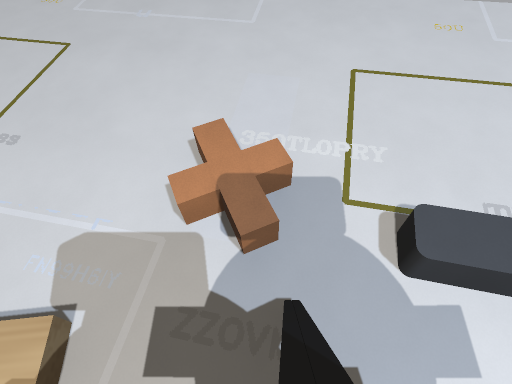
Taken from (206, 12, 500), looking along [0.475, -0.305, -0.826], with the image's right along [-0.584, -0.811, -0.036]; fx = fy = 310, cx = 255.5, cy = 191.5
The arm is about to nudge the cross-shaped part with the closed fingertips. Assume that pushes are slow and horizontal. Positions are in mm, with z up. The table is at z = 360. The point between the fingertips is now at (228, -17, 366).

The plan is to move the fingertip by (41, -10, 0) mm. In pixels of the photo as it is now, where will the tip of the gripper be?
(253, 223)

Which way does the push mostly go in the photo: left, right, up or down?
up

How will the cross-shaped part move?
It slides along with almost no turn.
